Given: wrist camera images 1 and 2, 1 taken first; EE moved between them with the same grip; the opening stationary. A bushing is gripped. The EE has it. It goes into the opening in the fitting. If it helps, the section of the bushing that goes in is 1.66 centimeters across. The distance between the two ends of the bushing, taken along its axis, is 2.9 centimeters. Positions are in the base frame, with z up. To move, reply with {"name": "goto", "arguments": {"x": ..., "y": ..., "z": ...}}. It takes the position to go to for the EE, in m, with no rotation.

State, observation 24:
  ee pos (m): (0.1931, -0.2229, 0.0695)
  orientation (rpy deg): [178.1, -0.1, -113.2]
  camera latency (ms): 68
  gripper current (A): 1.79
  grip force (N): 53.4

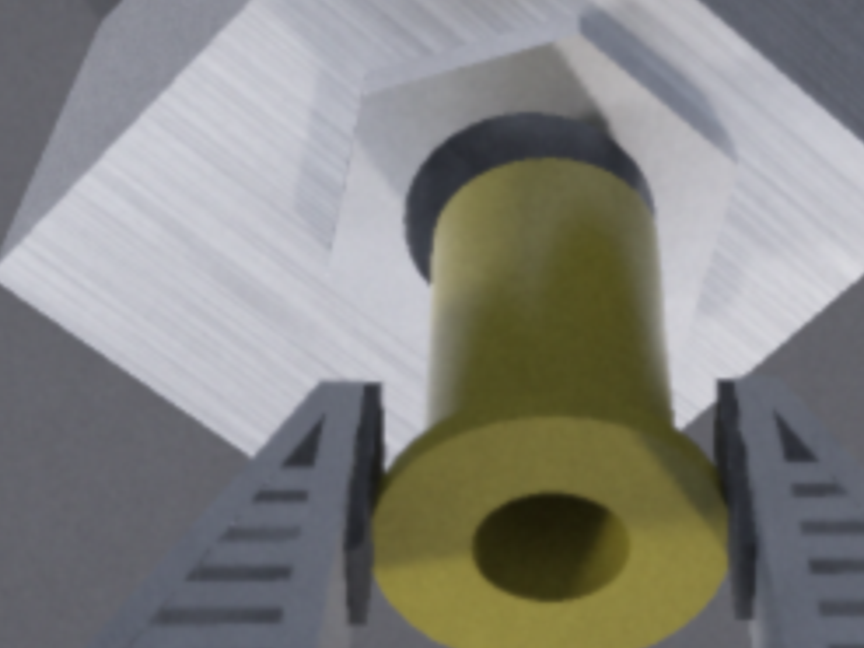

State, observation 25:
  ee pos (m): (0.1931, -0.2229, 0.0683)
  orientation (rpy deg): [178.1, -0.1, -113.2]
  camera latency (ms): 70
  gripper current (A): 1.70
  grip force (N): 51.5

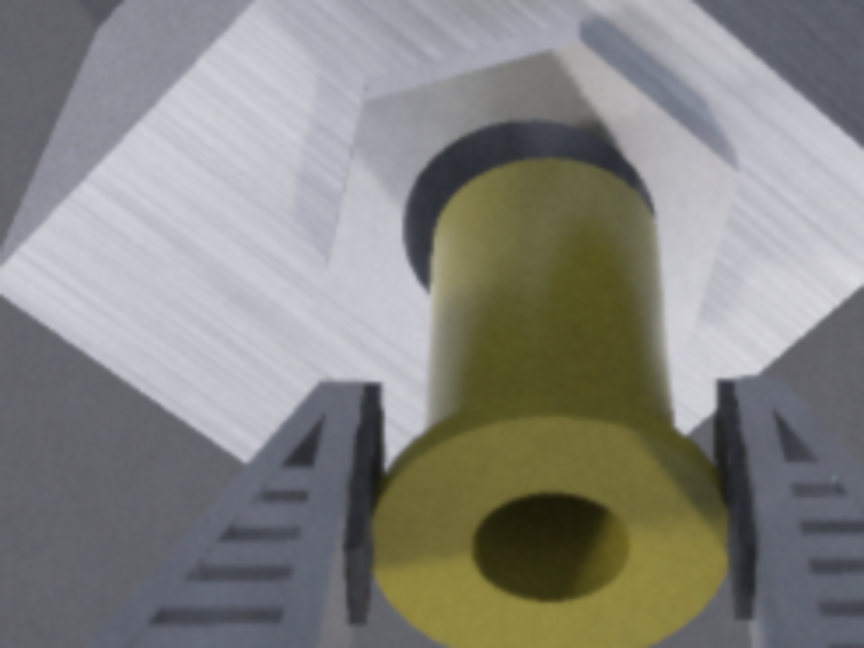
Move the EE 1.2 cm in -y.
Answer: {"name": "goto", "arguments": {"x": 0.1931, "y": -0.2349, "z": 0.0683}}
